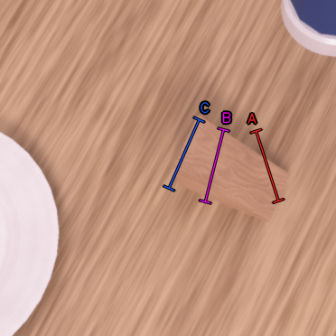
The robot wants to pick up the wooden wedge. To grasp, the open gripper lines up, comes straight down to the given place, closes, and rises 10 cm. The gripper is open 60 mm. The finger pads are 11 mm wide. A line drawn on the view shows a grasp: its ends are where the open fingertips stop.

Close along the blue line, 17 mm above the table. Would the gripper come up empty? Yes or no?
No
